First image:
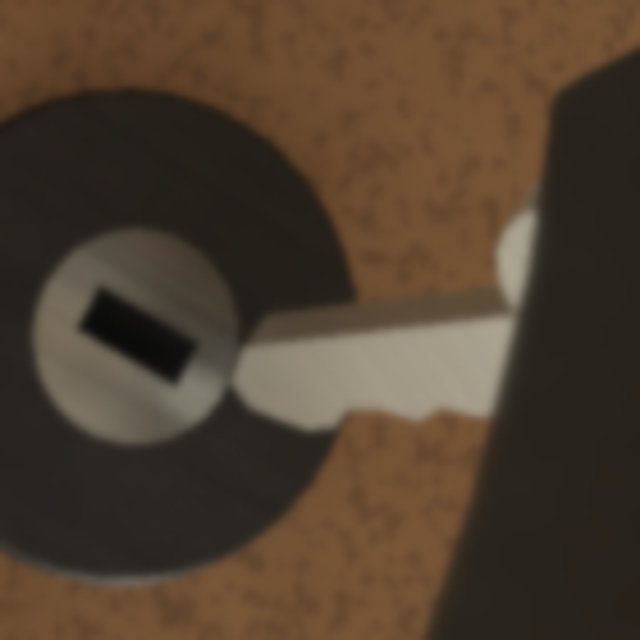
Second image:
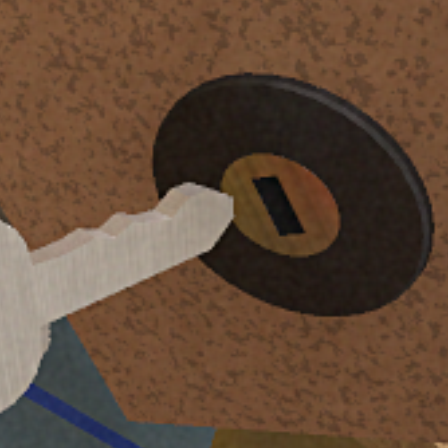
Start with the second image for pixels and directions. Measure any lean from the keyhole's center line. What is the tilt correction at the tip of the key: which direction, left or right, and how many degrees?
Left, 21°

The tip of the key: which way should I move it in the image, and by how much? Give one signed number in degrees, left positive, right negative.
21°

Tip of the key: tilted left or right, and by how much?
Right by 21°

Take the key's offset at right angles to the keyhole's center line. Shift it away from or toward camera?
Away

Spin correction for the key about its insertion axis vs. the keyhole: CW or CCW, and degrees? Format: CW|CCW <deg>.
CCW 17

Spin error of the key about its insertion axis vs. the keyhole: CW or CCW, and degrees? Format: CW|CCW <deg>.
CW 17

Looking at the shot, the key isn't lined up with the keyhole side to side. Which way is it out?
Left

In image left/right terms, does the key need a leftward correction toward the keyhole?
No
